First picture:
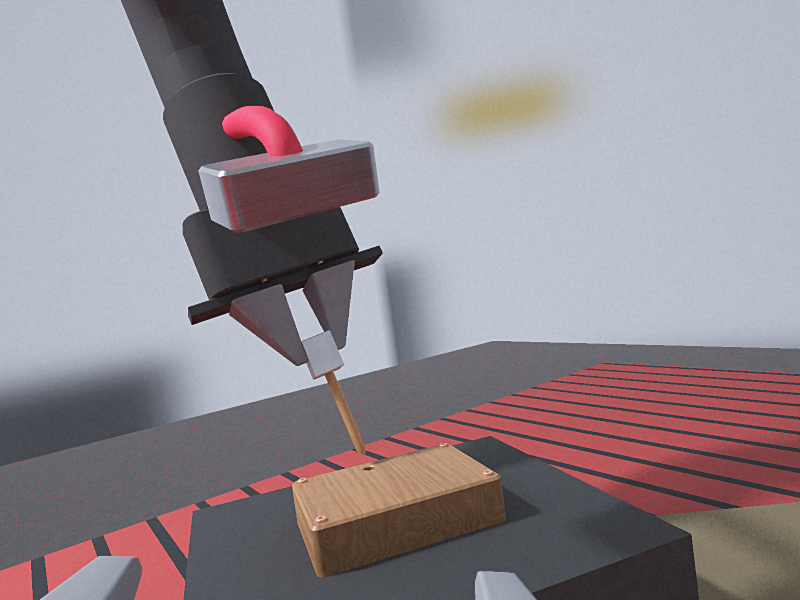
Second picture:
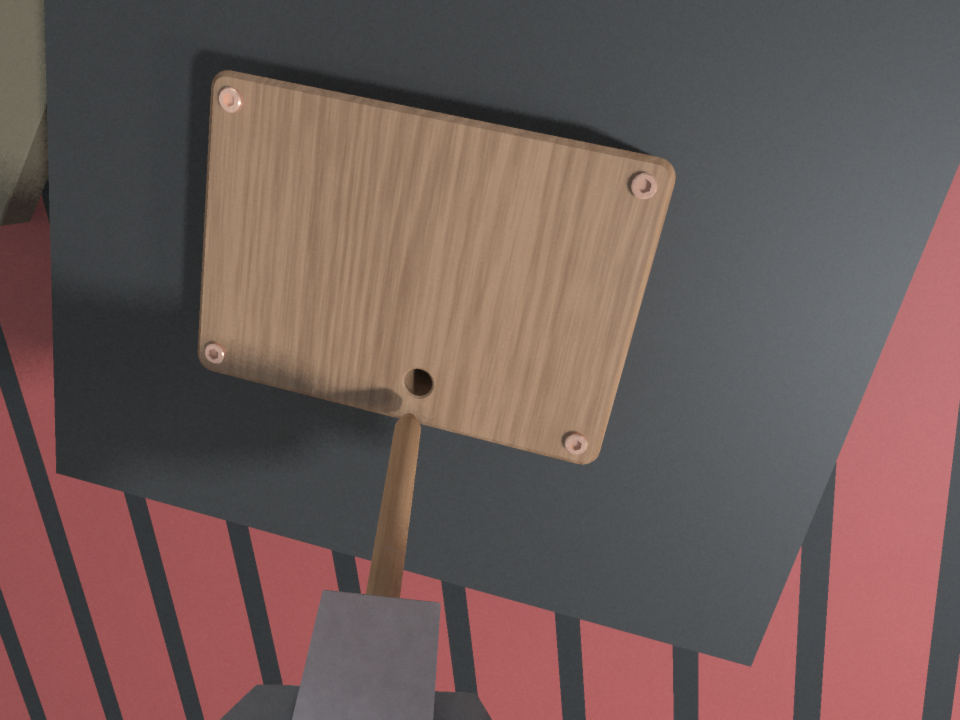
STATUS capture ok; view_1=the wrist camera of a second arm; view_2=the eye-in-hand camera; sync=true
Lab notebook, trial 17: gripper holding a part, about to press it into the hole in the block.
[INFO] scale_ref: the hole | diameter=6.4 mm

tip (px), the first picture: (363, 454)
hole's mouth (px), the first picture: (369, 468)
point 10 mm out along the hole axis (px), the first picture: (366, 450)
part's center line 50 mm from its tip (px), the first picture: (328, 372)
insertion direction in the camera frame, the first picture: [0.14, 0.99, 0.04]
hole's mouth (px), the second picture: (417, 383)
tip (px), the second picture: (409, 418)
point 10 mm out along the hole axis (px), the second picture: (404, 399)
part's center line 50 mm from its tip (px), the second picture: (377, 629)
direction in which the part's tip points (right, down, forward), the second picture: [0.01, -0.57, 0.82]
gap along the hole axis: 6.4 mm
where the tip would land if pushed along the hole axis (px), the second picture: (417, 407)
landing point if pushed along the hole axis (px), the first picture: (365, 465)

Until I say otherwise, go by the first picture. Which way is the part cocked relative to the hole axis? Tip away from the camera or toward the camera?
toward

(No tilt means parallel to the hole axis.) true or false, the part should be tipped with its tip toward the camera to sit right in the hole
false

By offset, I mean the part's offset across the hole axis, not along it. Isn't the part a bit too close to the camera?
No

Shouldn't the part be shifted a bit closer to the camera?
Yes

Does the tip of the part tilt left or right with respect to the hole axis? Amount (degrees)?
right, 15 degrees

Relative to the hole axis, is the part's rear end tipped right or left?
left

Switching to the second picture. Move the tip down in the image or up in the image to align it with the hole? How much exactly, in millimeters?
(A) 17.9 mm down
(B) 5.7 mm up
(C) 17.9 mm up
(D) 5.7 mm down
B

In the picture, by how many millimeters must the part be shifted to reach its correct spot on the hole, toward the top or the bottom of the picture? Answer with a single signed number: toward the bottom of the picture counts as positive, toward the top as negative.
-5.7 mm

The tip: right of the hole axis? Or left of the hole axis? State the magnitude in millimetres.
left, 0.3 mm
